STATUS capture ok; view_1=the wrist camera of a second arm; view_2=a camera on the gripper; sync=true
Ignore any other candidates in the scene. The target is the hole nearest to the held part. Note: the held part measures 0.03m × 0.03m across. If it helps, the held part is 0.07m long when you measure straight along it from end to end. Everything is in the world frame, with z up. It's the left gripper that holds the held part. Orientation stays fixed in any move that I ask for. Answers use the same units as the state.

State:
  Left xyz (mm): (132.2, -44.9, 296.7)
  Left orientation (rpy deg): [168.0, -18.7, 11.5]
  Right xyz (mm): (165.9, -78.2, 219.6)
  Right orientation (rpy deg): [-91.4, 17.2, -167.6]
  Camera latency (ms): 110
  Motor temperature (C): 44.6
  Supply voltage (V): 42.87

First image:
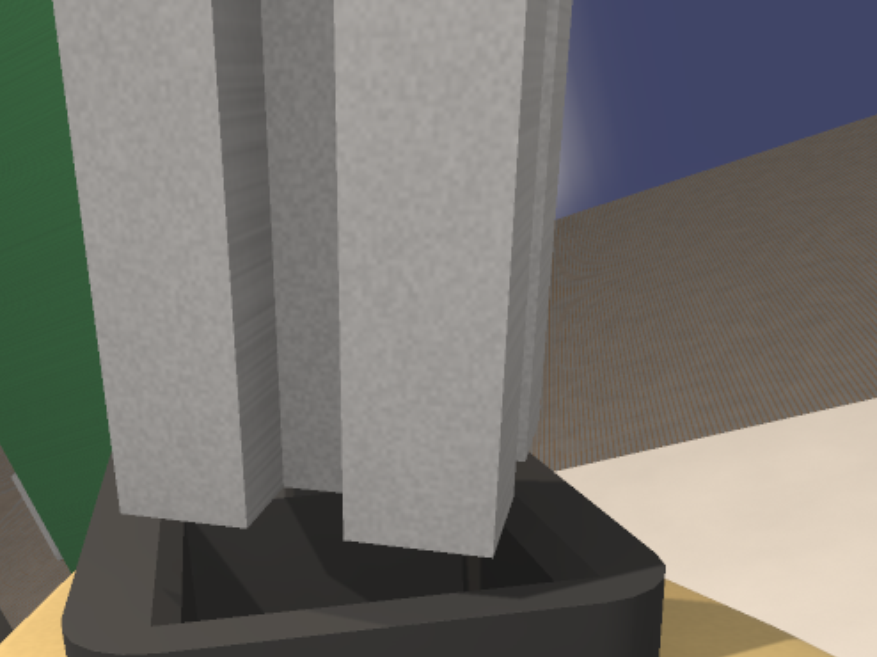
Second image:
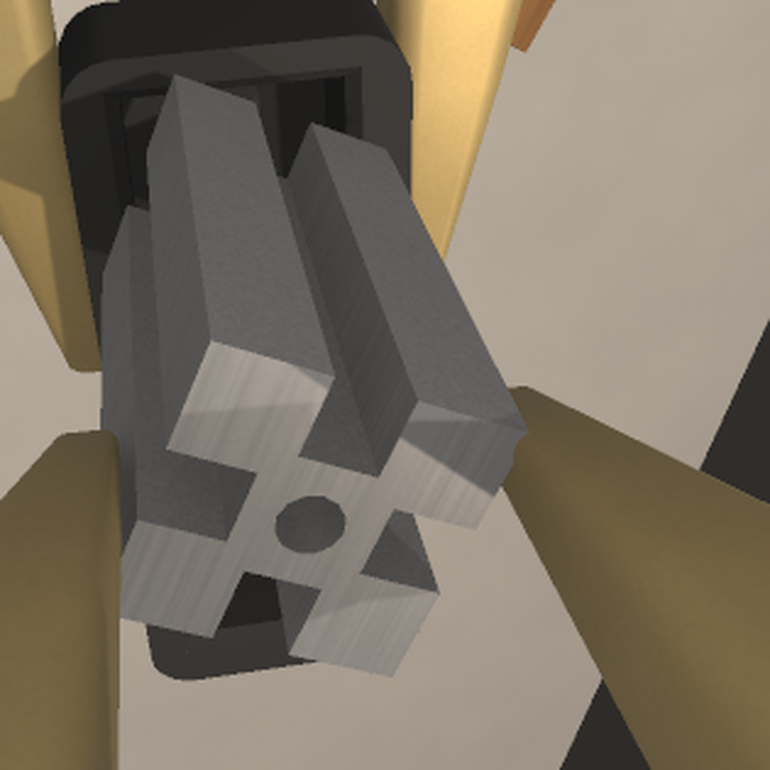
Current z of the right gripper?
219.6 mm
